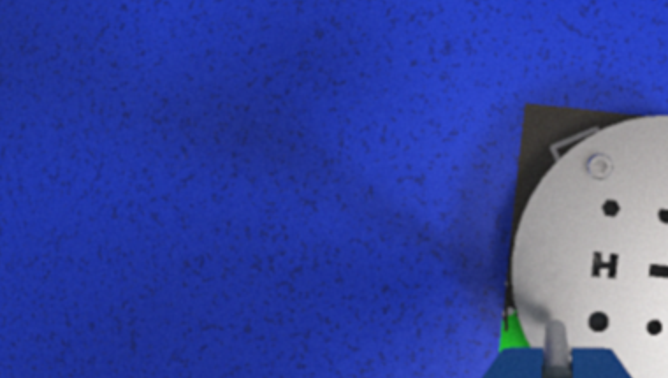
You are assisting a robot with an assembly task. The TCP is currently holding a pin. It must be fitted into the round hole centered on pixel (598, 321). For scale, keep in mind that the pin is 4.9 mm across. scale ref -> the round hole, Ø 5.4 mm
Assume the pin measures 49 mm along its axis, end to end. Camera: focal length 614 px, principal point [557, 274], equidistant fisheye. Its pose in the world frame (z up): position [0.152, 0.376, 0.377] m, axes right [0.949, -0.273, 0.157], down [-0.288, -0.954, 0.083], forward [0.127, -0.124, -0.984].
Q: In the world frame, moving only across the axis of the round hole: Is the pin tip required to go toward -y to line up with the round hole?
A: Yes
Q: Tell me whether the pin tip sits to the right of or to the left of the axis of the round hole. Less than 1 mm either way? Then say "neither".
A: Left
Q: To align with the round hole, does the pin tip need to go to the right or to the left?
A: Right
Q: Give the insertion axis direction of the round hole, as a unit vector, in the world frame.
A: [0.14, -0.06, -0.99]
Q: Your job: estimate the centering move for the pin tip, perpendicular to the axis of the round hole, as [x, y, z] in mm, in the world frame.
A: [10.2, -2.4, 1.6]
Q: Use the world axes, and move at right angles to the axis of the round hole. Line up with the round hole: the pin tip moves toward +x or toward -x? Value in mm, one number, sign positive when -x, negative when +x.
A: -10.2
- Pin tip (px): [555, 329]
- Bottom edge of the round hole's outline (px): [598, 332]
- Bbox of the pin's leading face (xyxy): [545, 319, 565, 339]
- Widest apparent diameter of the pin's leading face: 21 px
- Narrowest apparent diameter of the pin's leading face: 20 px
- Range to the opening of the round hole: 15.2 cm
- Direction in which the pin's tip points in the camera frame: [-0.01, -0.07, 1.00]
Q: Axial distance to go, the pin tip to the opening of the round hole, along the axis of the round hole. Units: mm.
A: Unclear when looking along the axis: probably 0 to 11 mm. A look from the side would settle it.
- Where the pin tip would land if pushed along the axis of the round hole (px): [555, 324]
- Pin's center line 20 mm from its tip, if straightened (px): [555, 345]
